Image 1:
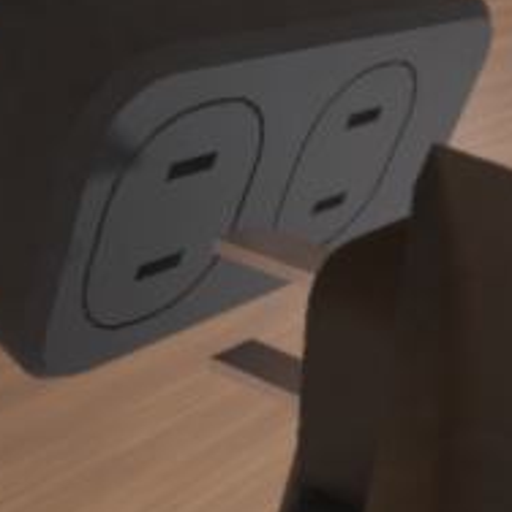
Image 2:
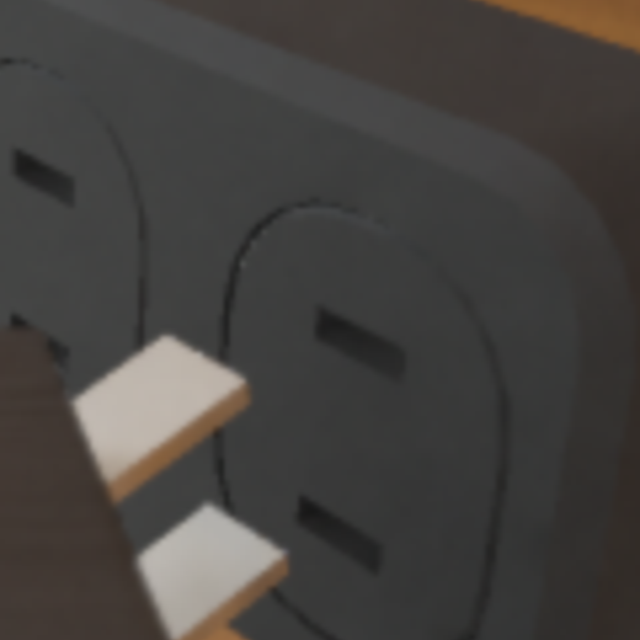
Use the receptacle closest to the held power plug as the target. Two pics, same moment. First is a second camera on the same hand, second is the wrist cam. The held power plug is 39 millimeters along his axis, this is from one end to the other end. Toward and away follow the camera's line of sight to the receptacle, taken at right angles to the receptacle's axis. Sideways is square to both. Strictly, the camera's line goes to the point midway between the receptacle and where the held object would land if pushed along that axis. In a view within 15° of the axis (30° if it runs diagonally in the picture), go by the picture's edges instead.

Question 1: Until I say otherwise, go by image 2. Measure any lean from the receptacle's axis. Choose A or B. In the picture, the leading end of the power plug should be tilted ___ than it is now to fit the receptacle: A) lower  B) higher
A

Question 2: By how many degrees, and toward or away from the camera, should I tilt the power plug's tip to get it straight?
11 degrees, away from the camera.

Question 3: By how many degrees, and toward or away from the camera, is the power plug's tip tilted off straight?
11 degrees, toward the camera.

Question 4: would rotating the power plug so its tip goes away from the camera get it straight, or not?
yes

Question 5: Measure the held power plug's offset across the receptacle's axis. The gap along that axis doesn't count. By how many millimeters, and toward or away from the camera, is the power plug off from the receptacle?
2.3 mm toward the camera.

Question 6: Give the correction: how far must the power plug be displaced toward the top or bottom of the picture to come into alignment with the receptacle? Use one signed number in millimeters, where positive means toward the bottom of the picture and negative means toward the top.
+1.7 mm

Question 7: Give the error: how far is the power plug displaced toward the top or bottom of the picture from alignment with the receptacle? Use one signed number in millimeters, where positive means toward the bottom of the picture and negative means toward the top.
-1.7 mm

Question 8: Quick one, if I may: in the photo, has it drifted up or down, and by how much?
Up, 1.7 mm
